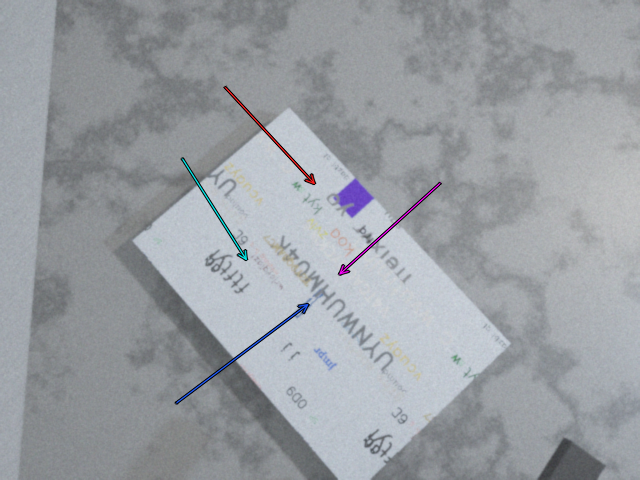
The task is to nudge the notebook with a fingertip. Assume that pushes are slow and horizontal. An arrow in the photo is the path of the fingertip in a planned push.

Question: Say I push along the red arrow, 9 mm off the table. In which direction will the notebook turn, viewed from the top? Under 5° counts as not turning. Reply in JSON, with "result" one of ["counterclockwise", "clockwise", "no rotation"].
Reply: {"result": "clockwise"}

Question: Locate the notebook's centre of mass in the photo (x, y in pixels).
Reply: [319, 292]
